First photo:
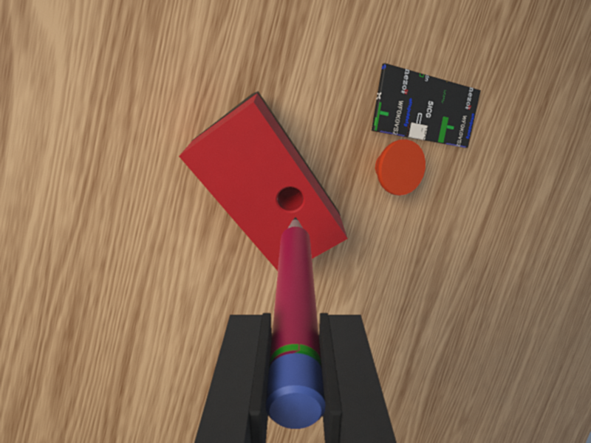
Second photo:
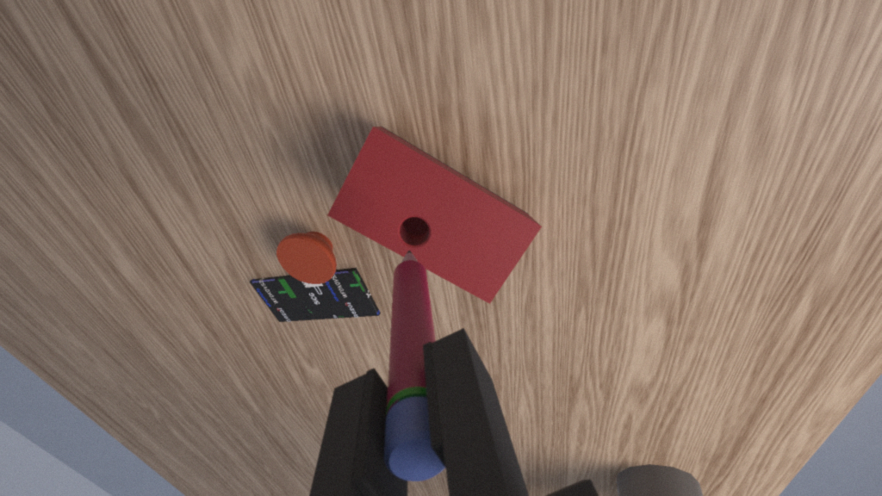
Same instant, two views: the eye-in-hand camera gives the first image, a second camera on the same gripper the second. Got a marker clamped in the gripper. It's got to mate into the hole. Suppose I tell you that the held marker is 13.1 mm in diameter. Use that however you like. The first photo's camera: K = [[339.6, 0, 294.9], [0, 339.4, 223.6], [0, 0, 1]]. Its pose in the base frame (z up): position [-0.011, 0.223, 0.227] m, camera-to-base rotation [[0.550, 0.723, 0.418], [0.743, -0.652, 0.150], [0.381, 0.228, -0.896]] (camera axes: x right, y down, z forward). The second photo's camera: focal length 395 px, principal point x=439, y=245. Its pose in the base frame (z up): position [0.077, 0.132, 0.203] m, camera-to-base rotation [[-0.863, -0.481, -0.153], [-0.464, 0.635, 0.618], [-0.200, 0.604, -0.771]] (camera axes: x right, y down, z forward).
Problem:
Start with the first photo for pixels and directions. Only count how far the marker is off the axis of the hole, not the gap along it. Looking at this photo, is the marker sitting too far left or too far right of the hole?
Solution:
It's sitting too far right.
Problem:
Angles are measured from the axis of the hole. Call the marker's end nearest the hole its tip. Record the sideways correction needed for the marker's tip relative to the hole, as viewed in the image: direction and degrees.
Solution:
Left, 2°
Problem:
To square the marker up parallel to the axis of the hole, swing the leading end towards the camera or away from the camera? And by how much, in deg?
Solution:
6° towards
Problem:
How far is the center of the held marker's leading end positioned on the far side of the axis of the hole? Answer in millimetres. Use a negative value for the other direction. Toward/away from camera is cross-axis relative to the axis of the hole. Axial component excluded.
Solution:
-1.5
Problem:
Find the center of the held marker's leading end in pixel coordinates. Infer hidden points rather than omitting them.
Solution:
x=295, y=218
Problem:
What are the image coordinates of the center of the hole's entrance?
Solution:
x=290, y=199
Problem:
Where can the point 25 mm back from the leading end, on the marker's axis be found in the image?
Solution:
x=295, y=239
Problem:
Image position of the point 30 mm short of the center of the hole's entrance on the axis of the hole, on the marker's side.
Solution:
x=291, y=224
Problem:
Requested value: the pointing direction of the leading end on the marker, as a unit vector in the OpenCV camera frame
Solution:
[0.00, -0.39, 0.92]
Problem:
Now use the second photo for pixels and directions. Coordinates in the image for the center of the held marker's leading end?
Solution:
x=409, y=251
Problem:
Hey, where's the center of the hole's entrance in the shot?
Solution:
x=414, y=231
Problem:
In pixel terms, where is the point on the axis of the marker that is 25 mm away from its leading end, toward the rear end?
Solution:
x=410, y=274
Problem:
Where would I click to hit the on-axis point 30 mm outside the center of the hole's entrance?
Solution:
x=411, y=248
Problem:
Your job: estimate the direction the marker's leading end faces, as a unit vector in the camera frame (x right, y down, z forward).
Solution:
[-0.09, -0.35, 0.93]
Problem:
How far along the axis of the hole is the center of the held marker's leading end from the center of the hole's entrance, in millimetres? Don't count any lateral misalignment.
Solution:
26.6 mm
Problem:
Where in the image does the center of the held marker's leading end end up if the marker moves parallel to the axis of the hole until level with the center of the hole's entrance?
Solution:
x=412, y=236
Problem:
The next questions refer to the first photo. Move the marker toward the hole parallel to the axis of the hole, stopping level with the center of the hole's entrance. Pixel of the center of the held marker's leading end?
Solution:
x=293, y=197
